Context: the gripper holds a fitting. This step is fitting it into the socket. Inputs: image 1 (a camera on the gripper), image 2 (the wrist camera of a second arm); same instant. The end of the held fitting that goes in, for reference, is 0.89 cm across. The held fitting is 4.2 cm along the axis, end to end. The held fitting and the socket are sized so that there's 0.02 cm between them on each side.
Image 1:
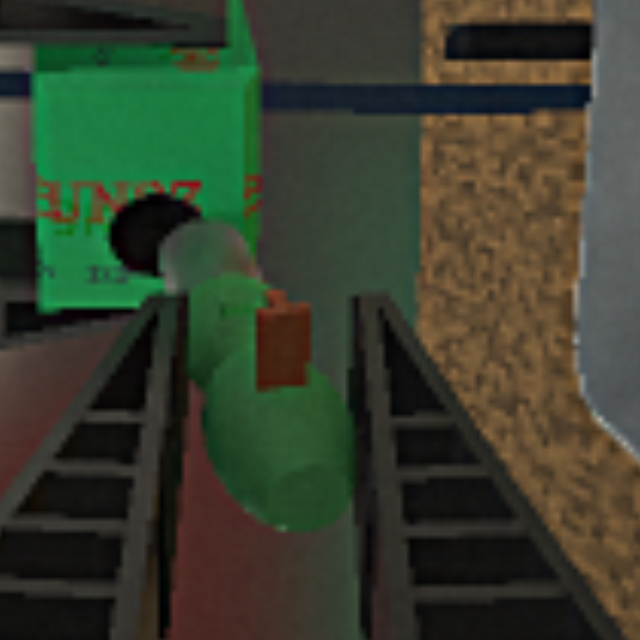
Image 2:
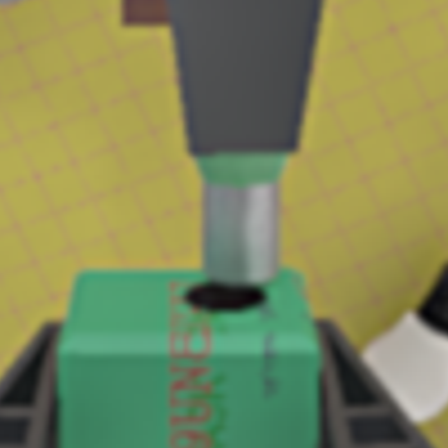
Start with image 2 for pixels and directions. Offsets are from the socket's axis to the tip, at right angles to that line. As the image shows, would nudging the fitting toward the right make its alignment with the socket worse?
Yes
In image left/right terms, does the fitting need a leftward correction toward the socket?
Yes
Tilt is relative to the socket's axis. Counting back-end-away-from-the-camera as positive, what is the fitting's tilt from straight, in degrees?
7 degrees
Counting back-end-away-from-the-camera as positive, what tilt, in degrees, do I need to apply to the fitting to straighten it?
-7 degrees
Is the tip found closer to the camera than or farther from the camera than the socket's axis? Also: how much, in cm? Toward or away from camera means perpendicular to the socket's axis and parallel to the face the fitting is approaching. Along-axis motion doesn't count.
Farther, 0.42 cm
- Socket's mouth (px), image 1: (157, 235)
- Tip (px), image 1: (201, 255)
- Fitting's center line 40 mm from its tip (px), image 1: (301, 486)
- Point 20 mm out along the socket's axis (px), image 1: (170, 341)
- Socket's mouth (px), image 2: (225, 296)
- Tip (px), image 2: (240, 273)
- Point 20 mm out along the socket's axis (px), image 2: (226, 133)
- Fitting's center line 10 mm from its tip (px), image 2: (240, 192)
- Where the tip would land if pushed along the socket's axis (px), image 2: (240, 281)
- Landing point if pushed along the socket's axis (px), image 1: (200, 250)
